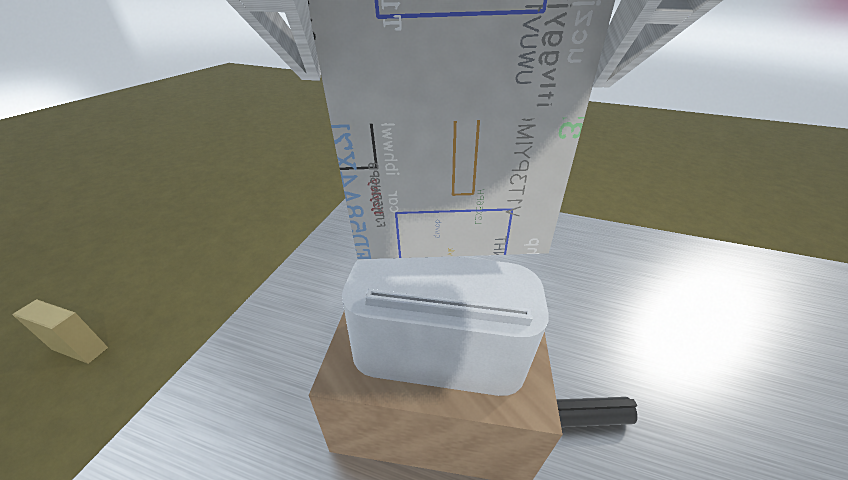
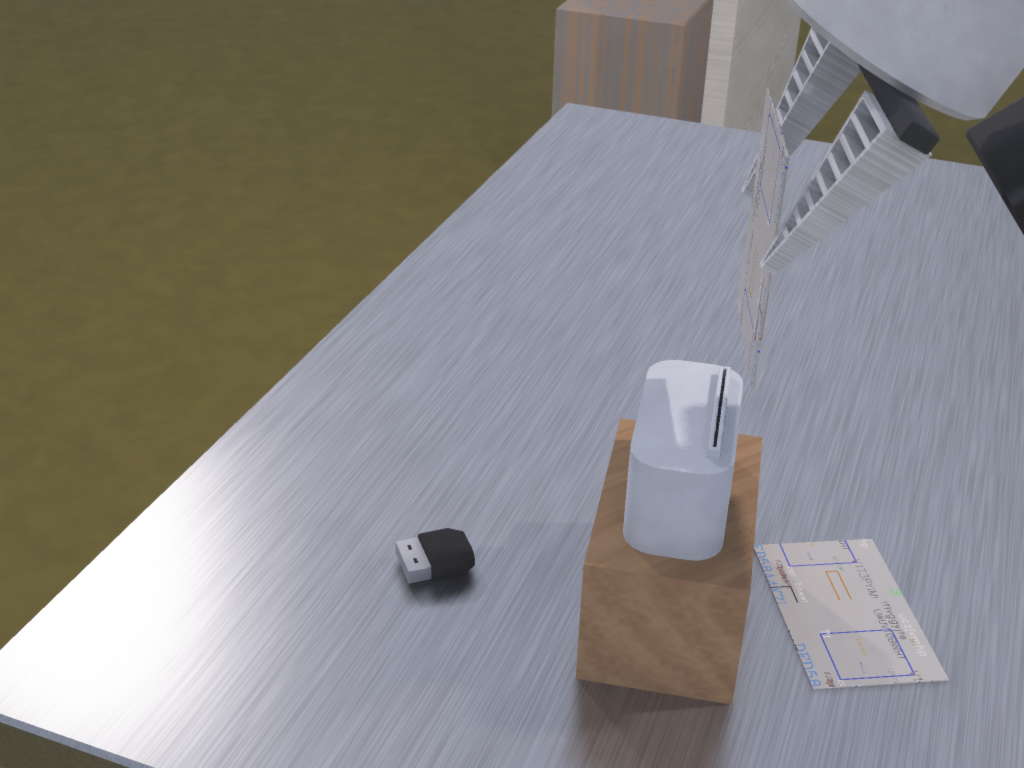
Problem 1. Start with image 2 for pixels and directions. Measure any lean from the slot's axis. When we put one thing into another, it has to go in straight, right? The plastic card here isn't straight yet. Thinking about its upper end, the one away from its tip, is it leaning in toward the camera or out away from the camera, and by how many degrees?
In toward the camera, 3 degrees.
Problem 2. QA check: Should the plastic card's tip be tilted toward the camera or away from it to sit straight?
The tip should be tilted 3° toward the camera.
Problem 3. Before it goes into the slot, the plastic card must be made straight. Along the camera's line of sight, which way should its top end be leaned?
Away from the camera
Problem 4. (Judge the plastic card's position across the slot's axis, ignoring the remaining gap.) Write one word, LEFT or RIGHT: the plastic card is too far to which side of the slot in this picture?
RIGHT
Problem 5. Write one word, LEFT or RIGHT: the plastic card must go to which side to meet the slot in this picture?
LEFT
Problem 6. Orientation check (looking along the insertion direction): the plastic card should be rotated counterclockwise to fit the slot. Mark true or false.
False
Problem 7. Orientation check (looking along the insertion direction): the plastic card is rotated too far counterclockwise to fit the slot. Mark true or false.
True
